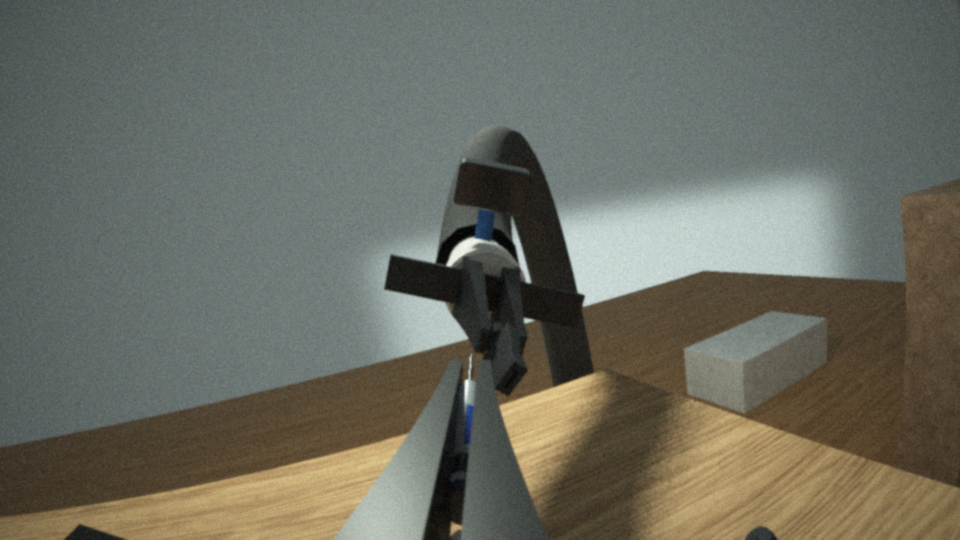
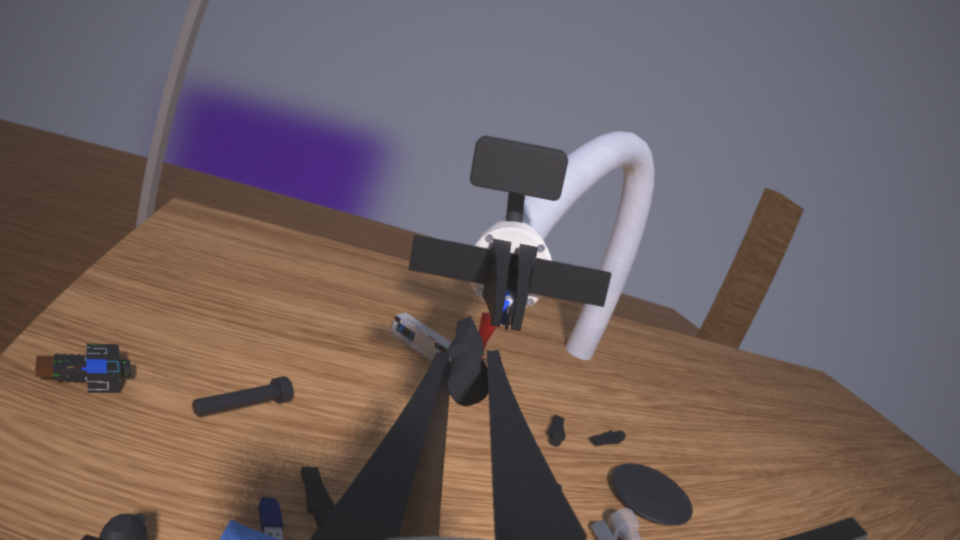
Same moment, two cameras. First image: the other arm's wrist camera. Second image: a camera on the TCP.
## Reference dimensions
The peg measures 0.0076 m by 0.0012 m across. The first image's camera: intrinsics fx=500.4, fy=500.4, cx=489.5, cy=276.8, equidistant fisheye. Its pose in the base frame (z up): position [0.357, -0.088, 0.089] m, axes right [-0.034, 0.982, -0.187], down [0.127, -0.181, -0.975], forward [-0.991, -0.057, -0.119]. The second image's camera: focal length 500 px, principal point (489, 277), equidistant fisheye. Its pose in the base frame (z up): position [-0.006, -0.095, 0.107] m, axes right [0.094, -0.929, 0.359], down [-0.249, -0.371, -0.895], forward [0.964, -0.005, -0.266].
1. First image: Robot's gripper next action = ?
Swing the gripped piece's tail end 4.2 degrees to the right and 7.0 degrees toward the viewer, pivoting on its leading end. Roll it 34.7 degrees clockwise, as seen from its tail end. Shift the gripped piece 14.2 mm to the left and 7.2 mm toward the viewer. Then push it straight on.
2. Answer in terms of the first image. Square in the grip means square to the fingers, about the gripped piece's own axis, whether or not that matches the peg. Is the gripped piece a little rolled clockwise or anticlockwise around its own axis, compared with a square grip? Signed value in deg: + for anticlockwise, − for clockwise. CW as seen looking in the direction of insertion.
21.8
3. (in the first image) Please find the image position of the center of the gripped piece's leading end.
(511, 379)
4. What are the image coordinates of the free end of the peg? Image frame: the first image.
(471, 363)
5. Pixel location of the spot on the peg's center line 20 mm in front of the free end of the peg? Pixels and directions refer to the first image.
(473, 340)
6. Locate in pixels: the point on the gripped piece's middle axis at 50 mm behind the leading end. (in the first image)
(499, 338)
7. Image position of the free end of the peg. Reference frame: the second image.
(507, 321)
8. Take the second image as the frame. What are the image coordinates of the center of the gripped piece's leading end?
(470, 332)
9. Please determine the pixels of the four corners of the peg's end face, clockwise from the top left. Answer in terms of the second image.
(508, 312), (511, 312), (507, 330), (504, 329)
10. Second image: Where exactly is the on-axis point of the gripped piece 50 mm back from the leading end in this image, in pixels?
(467, 382)
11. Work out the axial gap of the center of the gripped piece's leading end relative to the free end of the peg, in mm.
1.0 mm
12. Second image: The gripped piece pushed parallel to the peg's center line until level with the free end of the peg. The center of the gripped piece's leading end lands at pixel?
(470, 331)
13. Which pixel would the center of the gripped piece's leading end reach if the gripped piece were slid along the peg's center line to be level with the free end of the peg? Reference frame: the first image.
(511, 381)
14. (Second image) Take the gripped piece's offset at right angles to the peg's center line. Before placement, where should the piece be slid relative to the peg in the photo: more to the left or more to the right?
It should be slid more to the right.
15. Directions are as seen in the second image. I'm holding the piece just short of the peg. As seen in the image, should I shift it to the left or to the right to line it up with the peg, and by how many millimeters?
To the right, 15.3 mm
